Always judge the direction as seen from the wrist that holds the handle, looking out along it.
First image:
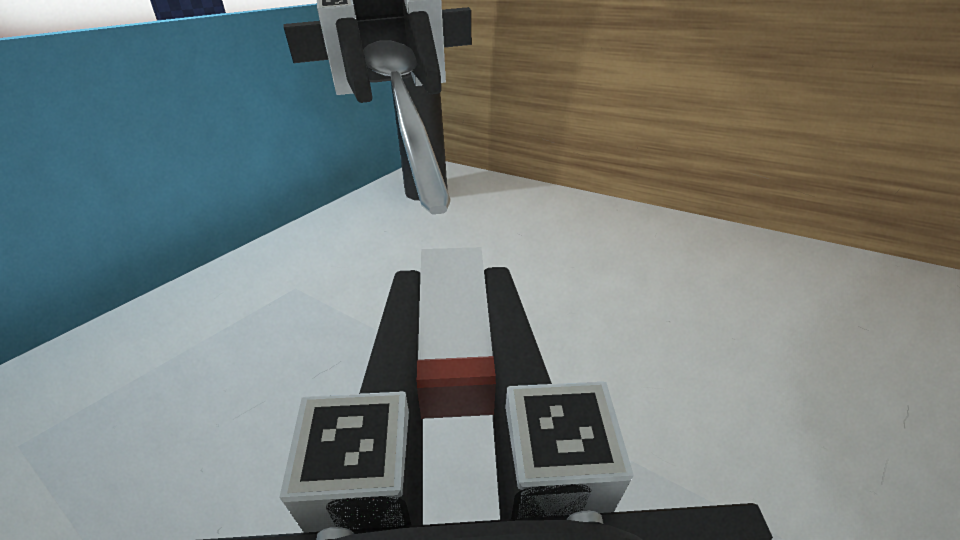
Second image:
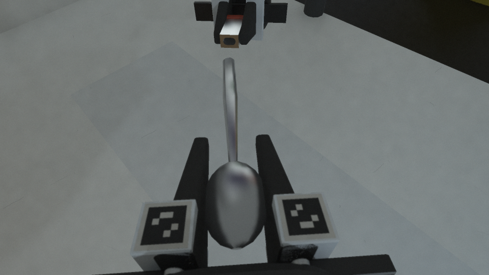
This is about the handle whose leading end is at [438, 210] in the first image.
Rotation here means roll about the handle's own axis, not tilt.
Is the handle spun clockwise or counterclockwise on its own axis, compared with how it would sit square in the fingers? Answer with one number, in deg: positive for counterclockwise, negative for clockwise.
+5

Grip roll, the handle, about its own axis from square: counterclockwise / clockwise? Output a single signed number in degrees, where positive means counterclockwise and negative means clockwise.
+5

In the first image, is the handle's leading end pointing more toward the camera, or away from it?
toward
